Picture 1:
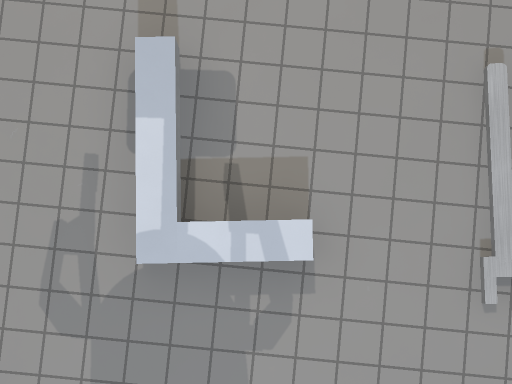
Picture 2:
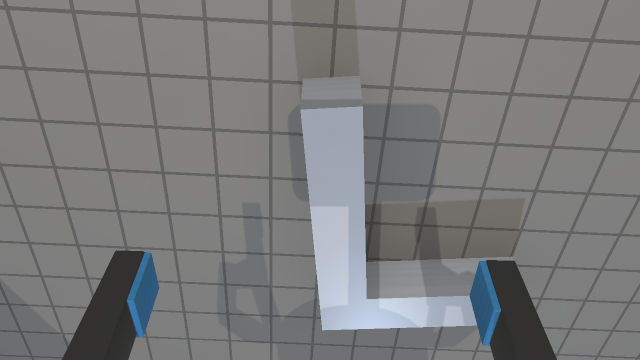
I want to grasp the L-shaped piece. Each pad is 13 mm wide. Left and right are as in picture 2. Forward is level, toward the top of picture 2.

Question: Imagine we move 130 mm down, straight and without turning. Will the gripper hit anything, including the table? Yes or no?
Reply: No
